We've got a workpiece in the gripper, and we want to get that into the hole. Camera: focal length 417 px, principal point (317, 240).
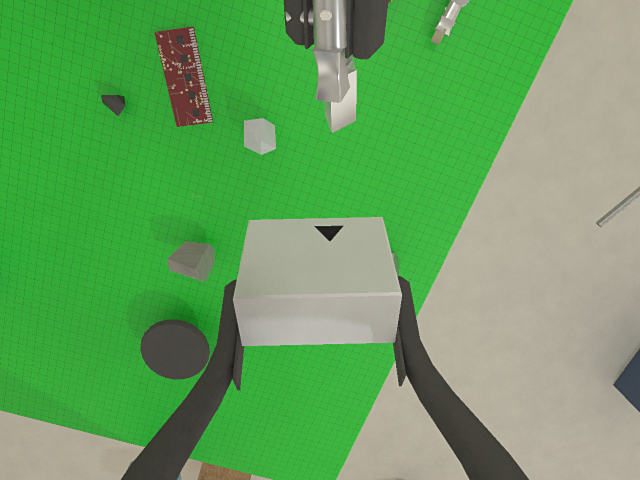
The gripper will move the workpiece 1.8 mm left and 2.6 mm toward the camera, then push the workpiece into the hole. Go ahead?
No. Tilt the workpiece's rear end 9 deg away from the camera, pivoting on its tip. Roll it 20 deg counterclockwise, as seen from its rear end. Then make that move, and slide it straight in.
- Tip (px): (337, 123)
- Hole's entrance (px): (329, 231)
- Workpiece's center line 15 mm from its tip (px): (336, 57)
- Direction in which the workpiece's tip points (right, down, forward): [0.05, 0.69, 0.72]
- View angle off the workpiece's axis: 59 deg
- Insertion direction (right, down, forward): [0.02, 0.79, 0.61]
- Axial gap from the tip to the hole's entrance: 28.4 mm
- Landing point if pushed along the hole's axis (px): (336, 225)
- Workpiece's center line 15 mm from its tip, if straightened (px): (338, 53)
